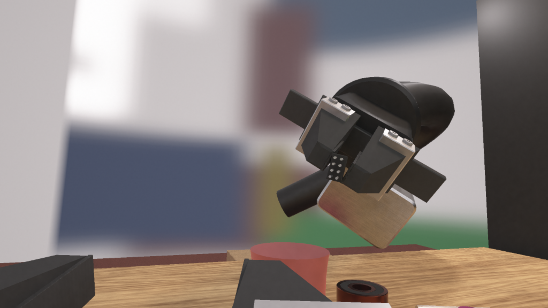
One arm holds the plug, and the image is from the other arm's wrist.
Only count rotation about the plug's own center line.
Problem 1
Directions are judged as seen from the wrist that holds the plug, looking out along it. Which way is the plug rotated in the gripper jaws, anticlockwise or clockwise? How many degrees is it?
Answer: 18 degrees clockwise

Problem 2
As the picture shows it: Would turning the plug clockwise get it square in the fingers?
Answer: Yes
